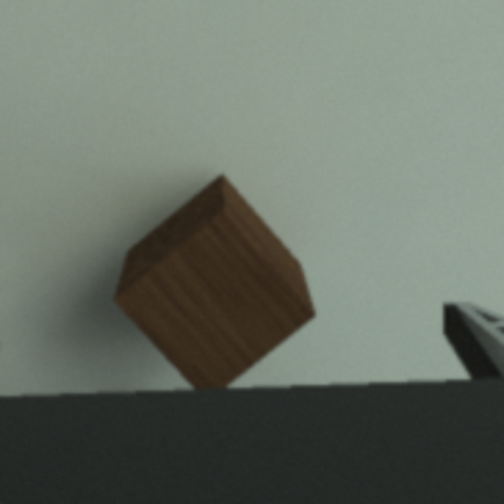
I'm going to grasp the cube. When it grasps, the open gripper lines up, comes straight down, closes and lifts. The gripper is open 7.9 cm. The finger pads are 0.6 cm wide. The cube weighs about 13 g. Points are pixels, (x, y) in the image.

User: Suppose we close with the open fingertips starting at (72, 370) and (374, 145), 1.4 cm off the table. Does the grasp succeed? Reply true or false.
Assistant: true
